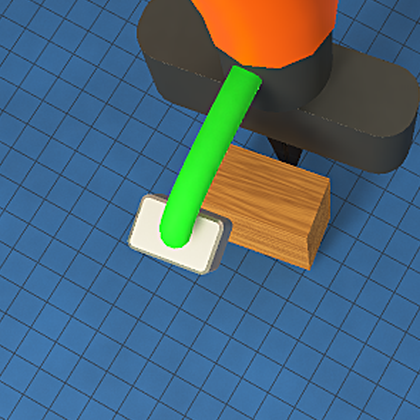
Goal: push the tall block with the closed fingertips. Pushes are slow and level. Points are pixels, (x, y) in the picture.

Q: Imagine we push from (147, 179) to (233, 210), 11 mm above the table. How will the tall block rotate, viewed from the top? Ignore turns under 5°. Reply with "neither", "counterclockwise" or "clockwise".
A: neither
